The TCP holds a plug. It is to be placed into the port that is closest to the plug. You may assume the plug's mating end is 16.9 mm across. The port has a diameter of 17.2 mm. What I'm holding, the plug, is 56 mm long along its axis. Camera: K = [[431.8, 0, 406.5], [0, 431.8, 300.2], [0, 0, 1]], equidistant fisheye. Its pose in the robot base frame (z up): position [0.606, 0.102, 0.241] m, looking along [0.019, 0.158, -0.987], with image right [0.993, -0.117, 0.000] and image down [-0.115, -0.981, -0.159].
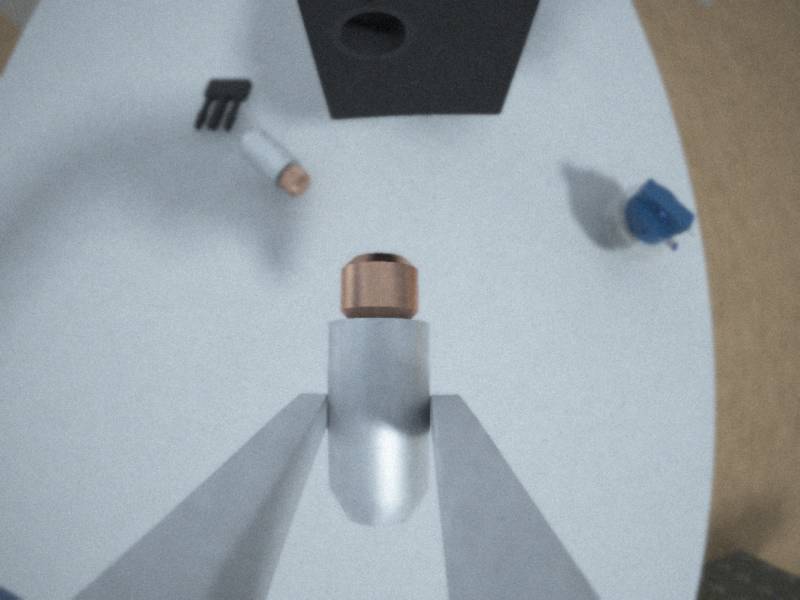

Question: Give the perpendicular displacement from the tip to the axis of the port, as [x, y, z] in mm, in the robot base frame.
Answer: [-0.1, 0.0, 7.1]
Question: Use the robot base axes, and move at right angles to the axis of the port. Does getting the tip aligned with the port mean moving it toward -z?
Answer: No
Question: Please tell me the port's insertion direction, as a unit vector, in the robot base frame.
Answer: [0.07, 1.00, 0.00]
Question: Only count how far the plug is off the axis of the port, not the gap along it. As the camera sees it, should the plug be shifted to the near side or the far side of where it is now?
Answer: the near side
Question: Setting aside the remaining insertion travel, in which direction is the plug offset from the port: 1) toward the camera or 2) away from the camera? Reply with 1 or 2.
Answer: 2
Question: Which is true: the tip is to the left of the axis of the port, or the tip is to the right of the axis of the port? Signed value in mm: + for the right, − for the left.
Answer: 0.5
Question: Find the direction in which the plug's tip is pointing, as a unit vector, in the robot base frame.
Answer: [0.12, 0.99, 0.00]
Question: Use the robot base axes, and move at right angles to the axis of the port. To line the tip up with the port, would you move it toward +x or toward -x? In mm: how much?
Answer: -x, 0.1 mm
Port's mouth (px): (373, 34)
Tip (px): (379, 259)
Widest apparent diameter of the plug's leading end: 54 px
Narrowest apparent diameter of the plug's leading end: 14 px
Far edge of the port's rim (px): (373, 55)
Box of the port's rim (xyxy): [339, 11, 406, 55]
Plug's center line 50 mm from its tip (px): (379, 490)
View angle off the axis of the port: 45°
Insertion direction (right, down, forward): [-0.05, -0.99, 0.16]
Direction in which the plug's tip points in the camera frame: [0.00, -0.99, 0.16]
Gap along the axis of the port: 59.0 mm
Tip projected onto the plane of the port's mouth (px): (375, 51)
